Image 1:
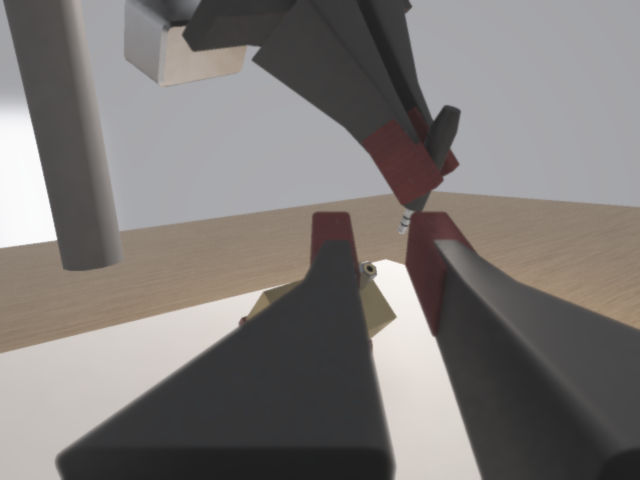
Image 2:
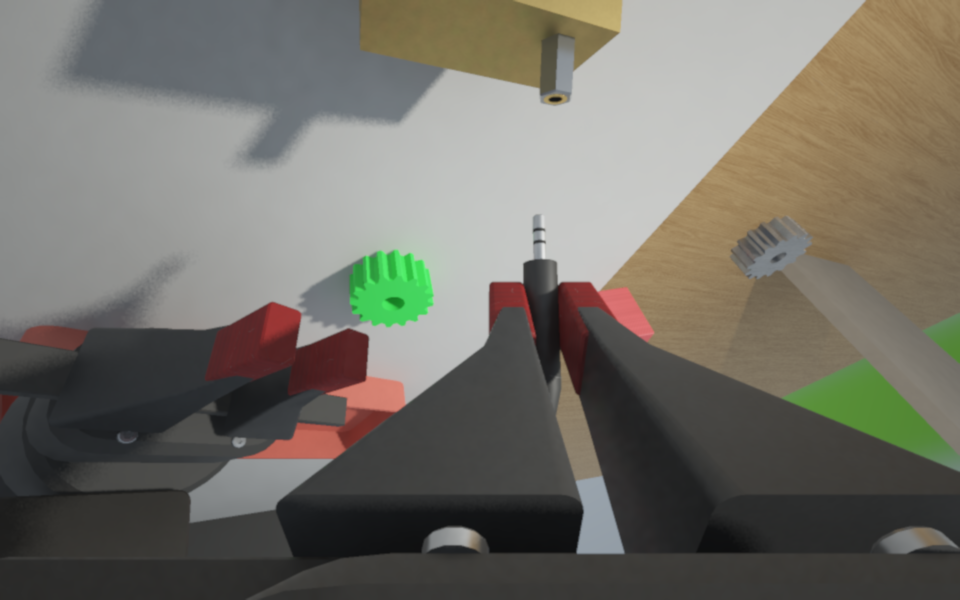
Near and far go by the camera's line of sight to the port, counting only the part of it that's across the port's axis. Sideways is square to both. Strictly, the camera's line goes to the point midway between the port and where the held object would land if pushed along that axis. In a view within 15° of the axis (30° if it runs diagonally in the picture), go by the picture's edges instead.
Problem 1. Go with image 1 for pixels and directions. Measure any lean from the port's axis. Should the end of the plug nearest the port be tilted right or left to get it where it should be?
left
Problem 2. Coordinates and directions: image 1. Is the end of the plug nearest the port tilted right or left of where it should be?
right
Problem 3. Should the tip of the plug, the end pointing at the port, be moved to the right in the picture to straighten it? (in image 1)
No
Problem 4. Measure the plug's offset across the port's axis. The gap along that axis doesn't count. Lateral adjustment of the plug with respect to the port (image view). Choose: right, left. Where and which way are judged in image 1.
Right
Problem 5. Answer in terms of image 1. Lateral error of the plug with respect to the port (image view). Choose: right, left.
Left
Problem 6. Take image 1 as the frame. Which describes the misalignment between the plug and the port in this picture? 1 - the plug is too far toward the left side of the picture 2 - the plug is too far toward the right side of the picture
1
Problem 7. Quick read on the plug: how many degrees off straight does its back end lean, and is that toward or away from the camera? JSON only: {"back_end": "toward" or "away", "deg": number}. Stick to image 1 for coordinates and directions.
{"back_end": "away", "deg": 1.7}
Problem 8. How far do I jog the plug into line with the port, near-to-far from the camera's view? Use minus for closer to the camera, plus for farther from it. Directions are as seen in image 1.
+3 mm
